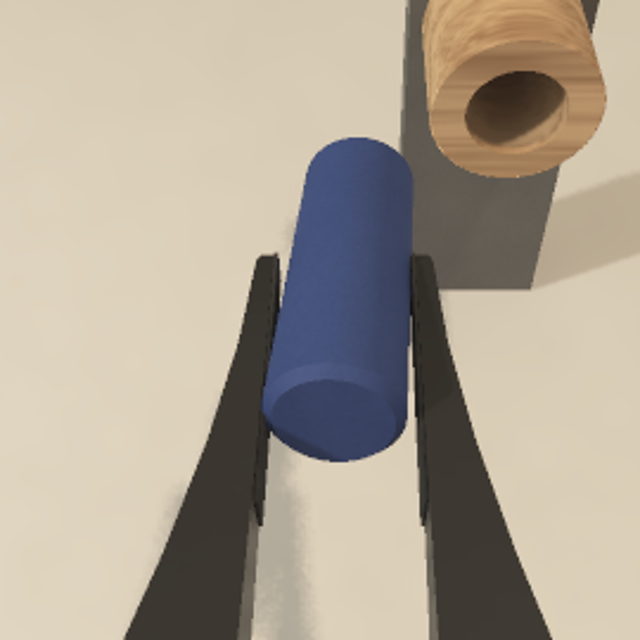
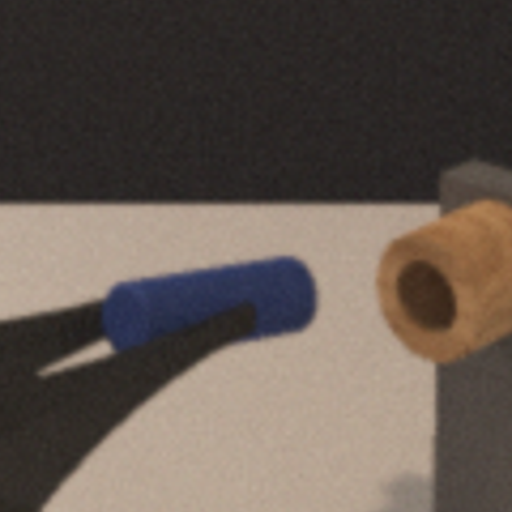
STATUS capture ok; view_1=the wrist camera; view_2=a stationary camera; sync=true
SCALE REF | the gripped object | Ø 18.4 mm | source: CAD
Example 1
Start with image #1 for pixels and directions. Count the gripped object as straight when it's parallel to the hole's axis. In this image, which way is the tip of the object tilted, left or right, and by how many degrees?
Right, 2 degrees

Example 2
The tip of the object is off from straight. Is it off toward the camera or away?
away

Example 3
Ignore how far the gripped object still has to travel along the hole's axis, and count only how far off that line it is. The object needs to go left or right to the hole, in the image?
Right

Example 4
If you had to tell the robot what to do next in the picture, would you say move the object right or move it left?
I'd say move it right.

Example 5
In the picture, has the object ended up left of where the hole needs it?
Yes
